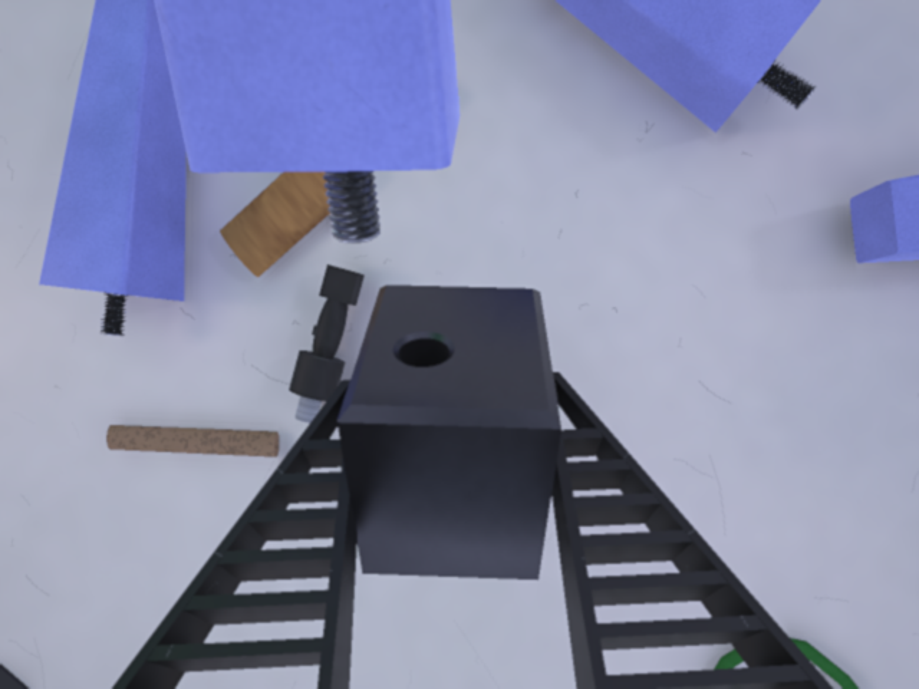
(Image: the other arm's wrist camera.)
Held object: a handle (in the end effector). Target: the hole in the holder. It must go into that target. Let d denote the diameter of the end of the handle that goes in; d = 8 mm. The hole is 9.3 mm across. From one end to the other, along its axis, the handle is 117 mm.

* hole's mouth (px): (423,348)
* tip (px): (357,234)
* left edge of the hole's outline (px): (397,350)
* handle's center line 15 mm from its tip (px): (343,138)
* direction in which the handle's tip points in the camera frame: [0.02, 0.83, 0.56]
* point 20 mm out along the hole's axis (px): (419,244)
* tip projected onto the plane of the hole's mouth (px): (368,335)
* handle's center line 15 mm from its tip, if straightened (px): (346,139)
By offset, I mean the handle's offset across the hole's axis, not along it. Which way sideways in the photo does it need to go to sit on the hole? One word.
right
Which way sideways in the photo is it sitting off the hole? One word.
left
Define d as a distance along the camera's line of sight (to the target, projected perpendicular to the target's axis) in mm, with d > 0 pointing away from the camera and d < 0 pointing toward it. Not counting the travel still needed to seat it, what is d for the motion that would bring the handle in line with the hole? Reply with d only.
-5.6
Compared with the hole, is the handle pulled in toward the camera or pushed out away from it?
Pushed out
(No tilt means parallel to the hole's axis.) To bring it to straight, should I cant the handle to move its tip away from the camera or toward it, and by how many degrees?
Tip away from the camera, 2°
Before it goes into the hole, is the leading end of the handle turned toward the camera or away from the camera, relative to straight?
toward
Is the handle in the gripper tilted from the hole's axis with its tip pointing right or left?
right
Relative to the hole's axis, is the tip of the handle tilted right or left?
right
